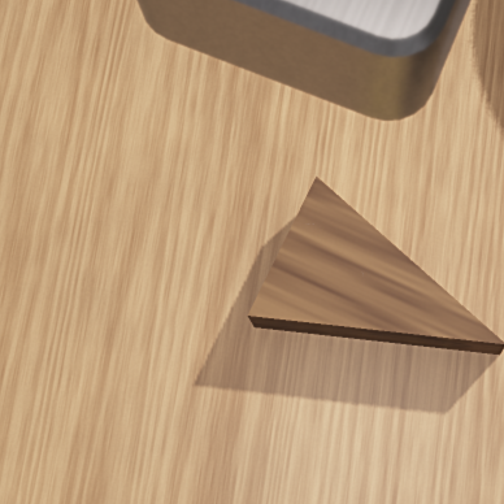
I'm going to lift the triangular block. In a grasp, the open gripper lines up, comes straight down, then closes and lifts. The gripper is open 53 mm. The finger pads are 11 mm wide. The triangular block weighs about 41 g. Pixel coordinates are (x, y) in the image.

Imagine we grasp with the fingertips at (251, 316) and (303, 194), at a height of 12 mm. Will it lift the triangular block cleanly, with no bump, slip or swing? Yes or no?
No
